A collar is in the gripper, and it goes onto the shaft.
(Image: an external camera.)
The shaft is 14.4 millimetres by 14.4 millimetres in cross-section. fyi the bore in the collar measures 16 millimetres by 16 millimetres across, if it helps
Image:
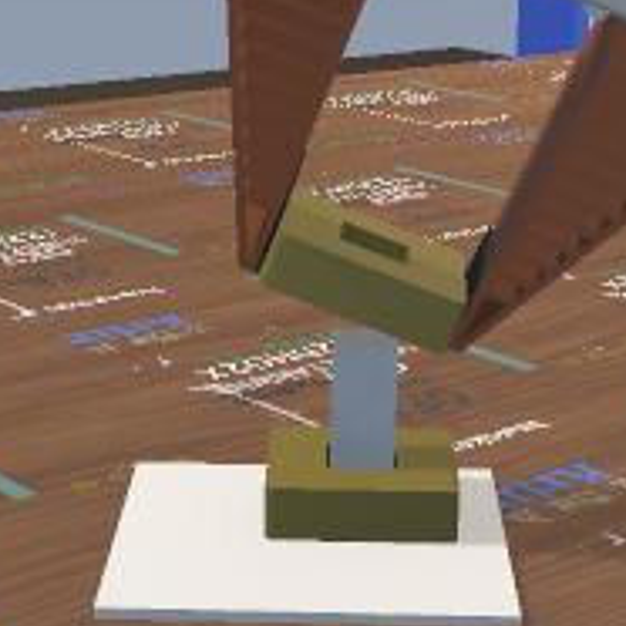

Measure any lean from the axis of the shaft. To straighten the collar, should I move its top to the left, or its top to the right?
Top to the left
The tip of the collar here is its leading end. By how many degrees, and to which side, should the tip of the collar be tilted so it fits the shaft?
20° to the right
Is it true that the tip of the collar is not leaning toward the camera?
Yes
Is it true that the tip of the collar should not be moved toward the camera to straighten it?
No
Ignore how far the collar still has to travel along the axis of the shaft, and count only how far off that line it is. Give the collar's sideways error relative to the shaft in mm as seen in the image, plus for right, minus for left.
-2.6 mm
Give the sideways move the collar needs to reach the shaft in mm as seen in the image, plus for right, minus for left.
+2.6 mm
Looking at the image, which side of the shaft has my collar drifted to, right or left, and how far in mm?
Left, 2.6 mm
